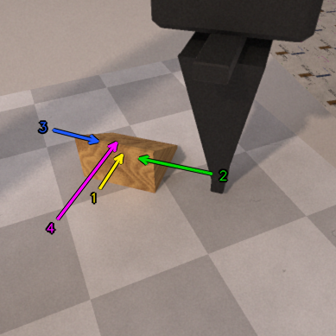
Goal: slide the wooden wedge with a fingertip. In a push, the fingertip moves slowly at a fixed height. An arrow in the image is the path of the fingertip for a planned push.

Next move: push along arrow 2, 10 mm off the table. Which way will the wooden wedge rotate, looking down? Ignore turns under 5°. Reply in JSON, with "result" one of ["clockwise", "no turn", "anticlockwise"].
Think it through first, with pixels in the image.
The push goes from (211, 173) to (140, 158).
In the image, it goes mostly left.
The center of mass is at (127, 155).
The push's line passes through the center of mass.
Pushing left, through the center of mass, slides it with almost no turn.
Answer: {"result": "no turn"}
